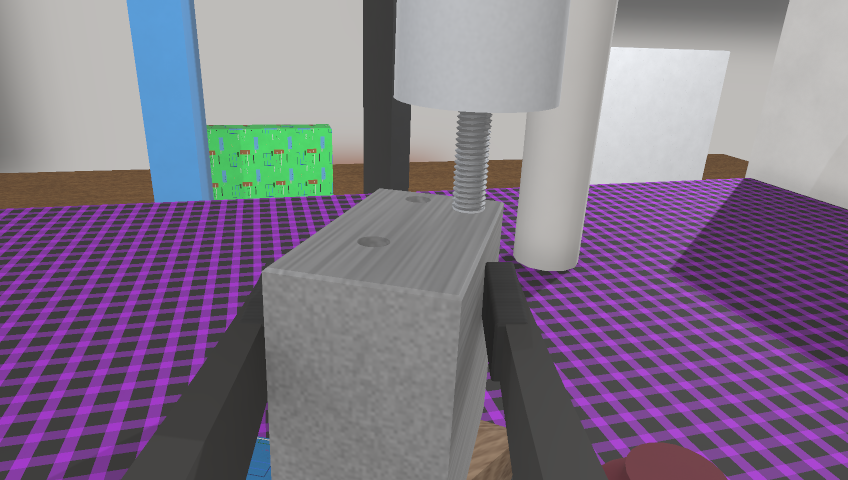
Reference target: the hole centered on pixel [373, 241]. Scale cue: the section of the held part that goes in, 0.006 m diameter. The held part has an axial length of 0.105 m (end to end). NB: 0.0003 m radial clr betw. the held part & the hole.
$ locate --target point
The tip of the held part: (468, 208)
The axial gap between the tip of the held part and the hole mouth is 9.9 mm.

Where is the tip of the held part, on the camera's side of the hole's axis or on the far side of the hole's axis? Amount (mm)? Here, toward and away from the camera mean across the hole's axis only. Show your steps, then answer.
Tip at (468, 208), hole at (373, 241)
Gap along the axis ≈ 9.9 mm
Pushed straight in, it lands at (464, 260)
Its miss has a component of 14.5 px towards the camera
Scale that way ≈ 1.8 px/mm
Offset = 14.5 / 1.8 = 8.1 mm
Final answer: 8.1 mm to the camera's side
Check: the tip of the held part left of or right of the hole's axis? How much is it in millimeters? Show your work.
Tip at (468, 208), hole at (373, 241)
Gap along the axis ≈ 9.9 mm
Pushed straight in, it lands at (464, 260)
Its miss has a component of 91.3 px right
Scale that way ≈ 5.28 px/mm
Offset = 91.3 / 5.28 = 17.3 mm
Final answer: 17.3 mm right
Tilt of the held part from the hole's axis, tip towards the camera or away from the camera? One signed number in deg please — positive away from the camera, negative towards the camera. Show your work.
If it were straight, the held part would be seen about 75° from end-on
It's seen about 71° from end-on
Its rear end leans 75 - 71 = 4° towards the camera, so its tip points away from the camera
Final answer: 4
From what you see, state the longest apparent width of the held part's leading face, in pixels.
33
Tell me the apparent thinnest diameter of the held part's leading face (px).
11
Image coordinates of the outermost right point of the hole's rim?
(390, 242)
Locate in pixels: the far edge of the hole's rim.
(375, 236)
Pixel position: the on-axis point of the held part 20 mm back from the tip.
(476, 93)
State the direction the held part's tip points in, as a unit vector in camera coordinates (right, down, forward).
[-0.03, 0.92, 0.38]
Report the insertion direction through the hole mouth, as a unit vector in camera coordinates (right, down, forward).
[-0.05, 0.95, 0.32]
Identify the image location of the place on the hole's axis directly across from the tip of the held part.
(374, 192)
